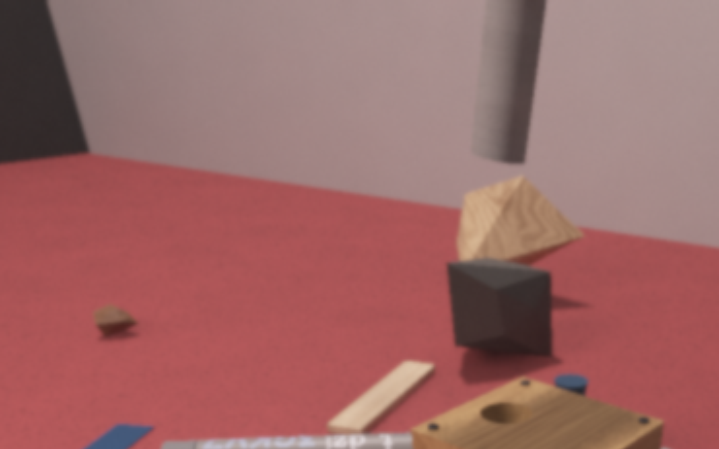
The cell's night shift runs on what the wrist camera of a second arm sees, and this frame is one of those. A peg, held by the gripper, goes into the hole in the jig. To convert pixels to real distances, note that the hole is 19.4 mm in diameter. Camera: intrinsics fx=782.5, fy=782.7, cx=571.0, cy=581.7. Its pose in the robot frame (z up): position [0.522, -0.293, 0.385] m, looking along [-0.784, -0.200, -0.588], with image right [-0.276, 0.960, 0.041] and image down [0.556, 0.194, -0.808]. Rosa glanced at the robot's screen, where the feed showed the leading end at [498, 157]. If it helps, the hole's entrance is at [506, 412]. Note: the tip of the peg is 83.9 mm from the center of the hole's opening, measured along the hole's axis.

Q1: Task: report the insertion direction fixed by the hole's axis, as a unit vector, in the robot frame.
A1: [0.00, 0.00, -1.00]
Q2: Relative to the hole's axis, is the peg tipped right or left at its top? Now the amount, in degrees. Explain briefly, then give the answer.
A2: Leading end at [498, 157]
30 mm back along its center line: [511, 41]
If it were straight, that would be at [496, 39]
The difference has a component of 15.0 px right
At about 3.5 px/mm, that's 15.0 / 3.5 = 4.3 mm
Its top leans asin(4.3 / 30) = 8° that way, so its leading end points left
Answer: Right, 8°
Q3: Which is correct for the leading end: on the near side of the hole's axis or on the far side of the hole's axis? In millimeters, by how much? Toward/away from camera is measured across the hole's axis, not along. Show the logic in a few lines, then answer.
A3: Leading end at [498, 157], hole at [506, 412]
Gap along the axis ≈ 83.9 mm
Pushed straight in, it lands at [501, 411]
Its miss has a component of 1.0 px to the far side
Scale that way ≈ 1.12 px/mm
Offset = 1.0 / 1.12 = 0.9 mm
Answer: Far side, 0.9 mm
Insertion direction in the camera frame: [-0.04, 0.81, 0.59]
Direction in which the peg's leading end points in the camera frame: [-0.18, 0.80, 0.57]
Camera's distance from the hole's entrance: 29.8 cm
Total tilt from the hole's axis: 8°
